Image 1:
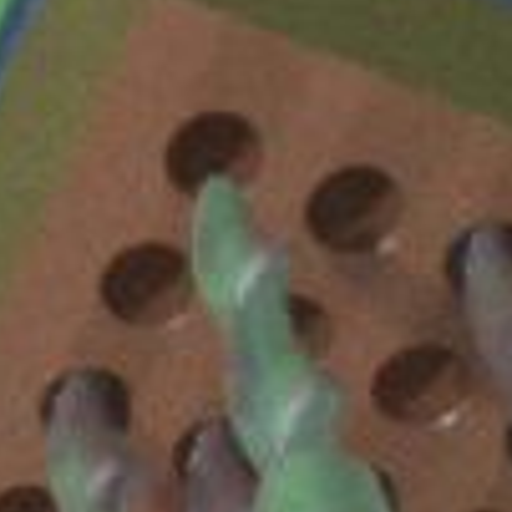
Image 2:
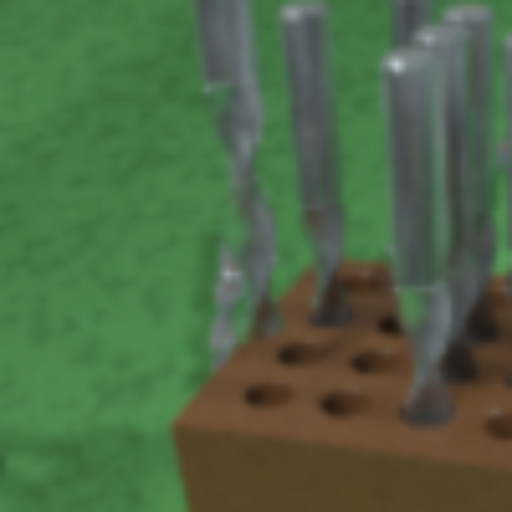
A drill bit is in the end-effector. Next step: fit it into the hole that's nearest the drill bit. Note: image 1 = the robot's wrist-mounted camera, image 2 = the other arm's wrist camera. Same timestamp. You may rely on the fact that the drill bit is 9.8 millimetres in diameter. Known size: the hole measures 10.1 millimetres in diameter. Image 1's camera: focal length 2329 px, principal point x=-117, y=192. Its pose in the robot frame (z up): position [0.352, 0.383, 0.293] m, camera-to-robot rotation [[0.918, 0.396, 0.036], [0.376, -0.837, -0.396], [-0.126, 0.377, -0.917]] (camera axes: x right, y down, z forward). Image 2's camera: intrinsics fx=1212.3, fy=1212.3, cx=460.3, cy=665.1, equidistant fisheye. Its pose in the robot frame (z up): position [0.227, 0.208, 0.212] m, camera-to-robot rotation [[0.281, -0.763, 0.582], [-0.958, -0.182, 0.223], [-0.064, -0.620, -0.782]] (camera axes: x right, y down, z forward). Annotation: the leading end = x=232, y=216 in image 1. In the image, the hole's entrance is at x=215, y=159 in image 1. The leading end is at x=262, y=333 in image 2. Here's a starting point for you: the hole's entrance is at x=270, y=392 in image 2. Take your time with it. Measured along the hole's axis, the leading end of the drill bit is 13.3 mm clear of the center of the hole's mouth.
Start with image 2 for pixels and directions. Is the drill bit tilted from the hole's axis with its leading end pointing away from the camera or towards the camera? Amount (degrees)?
0°

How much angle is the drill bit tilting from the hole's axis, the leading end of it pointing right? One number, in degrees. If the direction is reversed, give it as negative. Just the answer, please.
0

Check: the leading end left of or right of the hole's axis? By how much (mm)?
0.1 mm right

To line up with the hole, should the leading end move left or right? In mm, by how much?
0.1 mm left
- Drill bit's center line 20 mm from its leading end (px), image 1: x=261, y=313
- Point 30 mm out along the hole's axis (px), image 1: x=256, y=295
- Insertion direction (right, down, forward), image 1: [0.00, -0.43, 0.90]
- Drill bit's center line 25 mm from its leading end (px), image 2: x=246, y=212
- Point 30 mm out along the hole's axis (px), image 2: x=251, y=253
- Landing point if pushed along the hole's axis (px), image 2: x=270, y=392
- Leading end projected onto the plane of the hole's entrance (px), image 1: x=215, y=160
